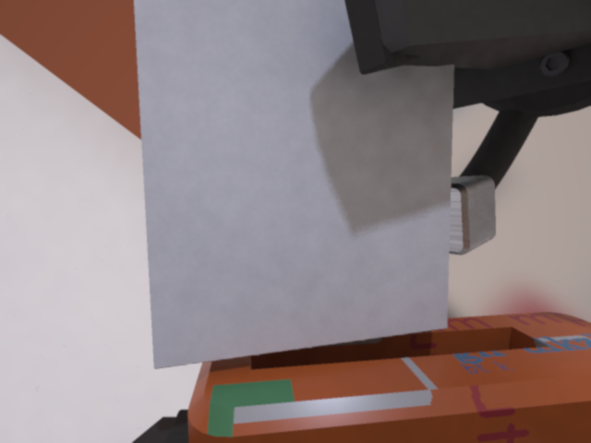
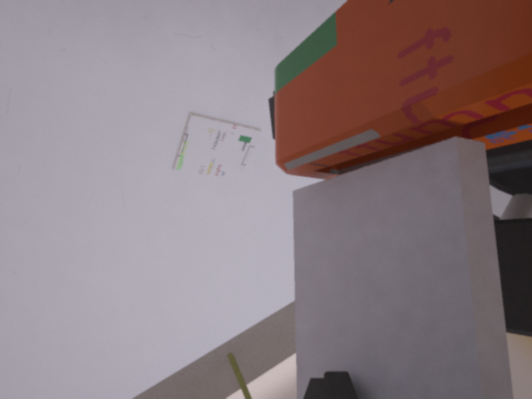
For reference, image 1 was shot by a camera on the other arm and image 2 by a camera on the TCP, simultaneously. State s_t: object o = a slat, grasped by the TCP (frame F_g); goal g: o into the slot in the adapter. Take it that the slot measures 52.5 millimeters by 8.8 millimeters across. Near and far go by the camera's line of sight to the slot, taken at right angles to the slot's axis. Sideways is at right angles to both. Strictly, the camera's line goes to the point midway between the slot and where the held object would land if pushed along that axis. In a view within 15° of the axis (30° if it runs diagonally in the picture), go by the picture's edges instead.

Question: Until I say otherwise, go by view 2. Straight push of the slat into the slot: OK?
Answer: No. Turn the slat 8° clockwise, as seen from its back end. Move the slat 12.7 mm right and 9.0 mm to the near side. Then guide it straight in.
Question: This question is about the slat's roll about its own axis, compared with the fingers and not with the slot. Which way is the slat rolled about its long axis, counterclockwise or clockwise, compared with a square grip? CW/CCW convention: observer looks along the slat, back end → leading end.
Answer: clockwise
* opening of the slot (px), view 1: x=397, y=345
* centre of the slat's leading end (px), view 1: x=311, y=338
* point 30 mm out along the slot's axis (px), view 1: x=399, y=178
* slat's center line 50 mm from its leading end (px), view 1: x=308, y=40
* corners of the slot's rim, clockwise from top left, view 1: x=250, y=344, x=511, y=326, x=549, y=346, x=250, y=369
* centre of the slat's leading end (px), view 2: x=358, y=173
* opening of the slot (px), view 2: x=424, y=145
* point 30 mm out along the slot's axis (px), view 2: x=438, y=314
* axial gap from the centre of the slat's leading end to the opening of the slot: 2.3 mm
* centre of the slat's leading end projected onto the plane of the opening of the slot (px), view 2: x=357, y=163
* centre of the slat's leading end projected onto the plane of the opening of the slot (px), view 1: x=311, y=351
